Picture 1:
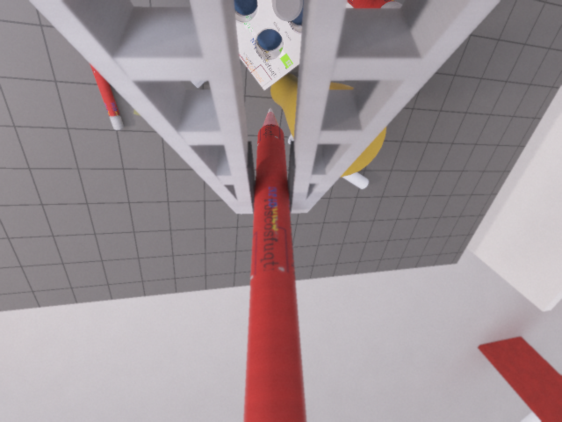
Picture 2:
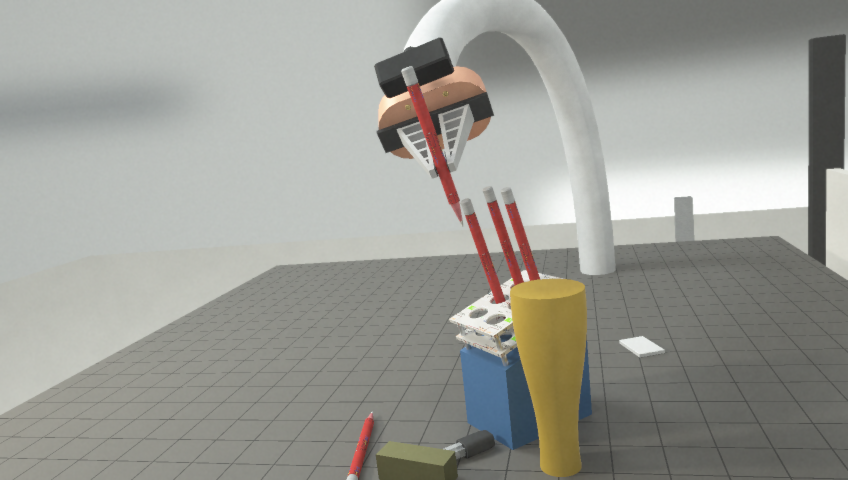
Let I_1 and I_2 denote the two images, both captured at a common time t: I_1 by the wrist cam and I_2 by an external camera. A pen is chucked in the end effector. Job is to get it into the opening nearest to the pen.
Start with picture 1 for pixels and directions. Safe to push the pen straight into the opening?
Yes. It's lined up and straight, so slide it straight in.
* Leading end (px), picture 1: (270, 109)
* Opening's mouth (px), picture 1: (269, 45)
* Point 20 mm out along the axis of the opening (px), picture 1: (269, 55)
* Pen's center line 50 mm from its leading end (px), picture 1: (271, 187)
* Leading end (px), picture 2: (463, 226)
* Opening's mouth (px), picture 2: (496, 318)
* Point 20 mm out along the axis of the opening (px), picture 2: (488, 298)
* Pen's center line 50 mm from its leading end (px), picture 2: (442, 169)
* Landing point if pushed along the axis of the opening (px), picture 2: (496, 319)
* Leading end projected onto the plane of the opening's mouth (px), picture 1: (269, 47)
